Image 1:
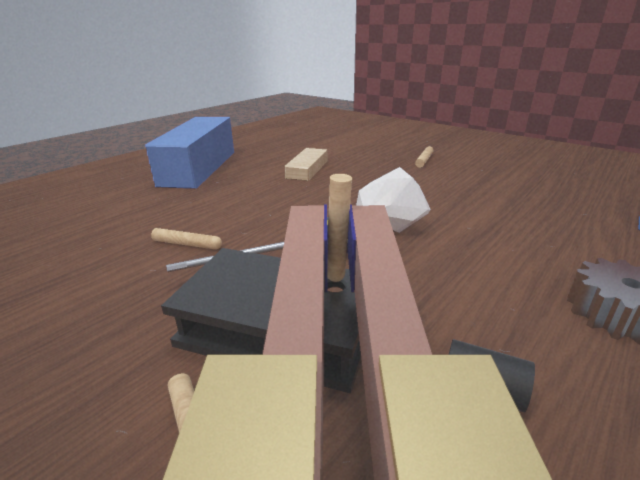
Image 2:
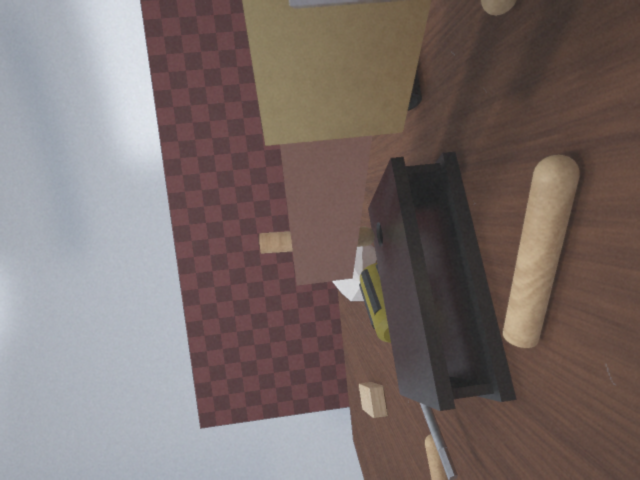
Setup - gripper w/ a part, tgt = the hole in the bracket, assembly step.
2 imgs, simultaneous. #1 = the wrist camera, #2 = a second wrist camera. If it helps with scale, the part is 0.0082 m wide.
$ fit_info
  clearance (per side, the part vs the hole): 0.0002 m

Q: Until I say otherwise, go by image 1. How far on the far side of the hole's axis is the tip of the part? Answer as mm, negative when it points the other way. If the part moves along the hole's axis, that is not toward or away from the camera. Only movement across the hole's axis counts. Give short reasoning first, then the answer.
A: Image 1: tip at [335, 279], hole at [335, 284]
Image 2: tip at [374, 235], hole at [379, 234]
Let g be the gap along the axis, d the offset away from image 1's camera, and s the offset to the right in image 1
s ≈ 0.1 mm
In image 1 it looks 2.1 mm out along the axis: 0.81 g + 0.59 d = 2.1
In image 2 it looks 0.3 mm across the axis (down is positive): 0.53 d - 0.85 s = 0.3
Solving: g = 2.1 mm, d = 0.7 mm
Answer: 0.7

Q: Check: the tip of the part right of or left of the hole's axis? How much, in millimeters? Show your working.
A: Tip at [335, 279], hole at [335, 284]
Gap along the axis ≈ 2.1 mm
Pushed straight in, it lands at [335, 283]
Its miss has a component of 0.2 px right
Scale that way ≈ 2.3 px/mm
Offset = 0.2 / 2.3 = 0.1 mm
Answer: right, 0.1 mm
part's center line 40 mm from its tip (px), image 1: [340, 195]
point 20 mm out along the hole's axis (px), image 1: [335, 244]
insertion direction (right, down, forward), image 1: [0.02, 0.87, 0.49]
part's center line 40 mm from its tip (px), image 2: [277, 242]
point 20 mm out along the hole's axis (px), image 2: [331, 239]
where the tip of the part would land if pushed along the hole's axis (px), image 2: [379, 235]

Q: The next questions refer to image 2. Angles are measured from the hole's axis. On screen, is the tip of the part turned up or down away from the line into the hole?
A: down

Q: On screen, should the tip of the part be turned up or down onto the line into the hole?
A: up
